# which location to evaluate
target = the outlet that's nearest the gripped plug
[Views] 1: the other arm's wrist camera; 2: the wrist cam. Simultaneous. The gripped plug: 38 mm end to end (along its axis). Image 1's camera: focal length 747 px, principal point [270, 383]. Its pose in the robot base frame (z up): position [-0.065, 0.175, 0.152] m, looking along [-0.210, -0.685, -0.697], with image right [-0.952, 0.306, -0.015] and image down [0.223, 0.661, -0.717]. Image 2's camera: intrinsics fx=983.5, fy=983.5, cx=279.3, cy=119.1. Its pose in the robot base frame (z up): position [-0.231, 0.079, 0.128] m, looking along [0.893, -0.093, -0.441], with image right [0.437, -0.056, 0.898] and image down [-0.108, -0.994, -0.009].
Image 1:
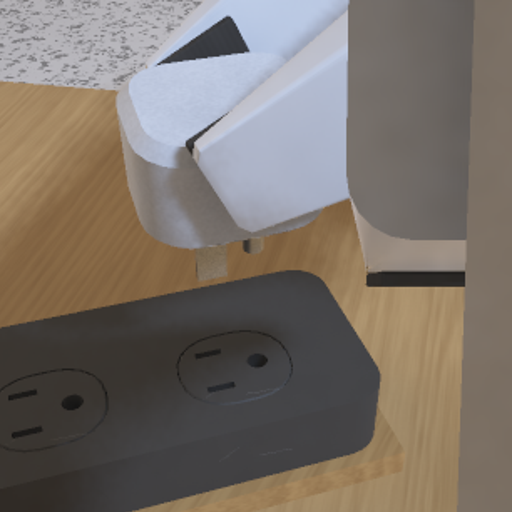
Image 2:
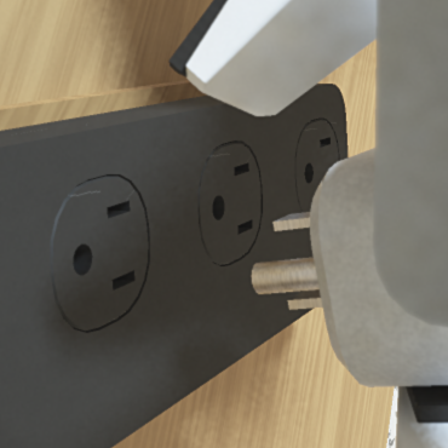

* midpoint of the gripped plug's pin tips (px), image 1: [227, 253]
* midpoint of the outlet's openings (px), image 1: [234, 365]
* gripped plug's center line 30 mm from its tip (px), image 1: [224, 132]
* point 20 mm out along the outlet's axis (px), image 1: [230, 301]
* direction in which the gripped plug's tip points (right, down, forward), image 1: [-0.03, 0.61, 0.79]
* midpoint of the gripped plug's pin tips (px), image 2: [273, 269]
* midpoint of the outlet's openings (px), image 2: [103, 251]
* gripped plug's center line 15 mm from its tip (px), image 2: [361, 260]
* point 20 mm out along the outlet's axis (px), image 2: [204, 257]
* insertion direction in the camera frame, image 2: [-0.90, 0.01, 0.44]
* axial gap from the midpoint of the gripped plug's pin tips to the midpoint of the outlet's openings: 33 mm
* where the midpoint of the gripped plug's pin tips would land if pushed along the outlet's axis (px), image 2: [103, 258]
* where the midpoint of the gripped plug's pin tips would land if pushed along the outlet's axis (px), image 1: [234, 362]
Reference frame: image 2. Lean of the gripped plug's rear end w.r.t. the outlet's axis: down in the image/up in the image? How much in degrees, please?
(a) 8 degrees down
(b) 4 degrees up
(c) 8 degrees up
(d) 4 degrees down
c
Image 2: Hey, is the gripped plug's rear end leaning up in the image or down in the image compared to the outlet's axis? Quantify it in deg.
up, 8 degrees
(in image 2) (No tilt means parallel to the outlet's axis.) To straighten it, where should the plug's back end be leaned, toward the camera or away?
It should be leaned away from the camera.
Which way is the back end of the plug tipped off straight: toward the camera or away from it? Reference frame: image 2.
The back end is tipped toward the camera.
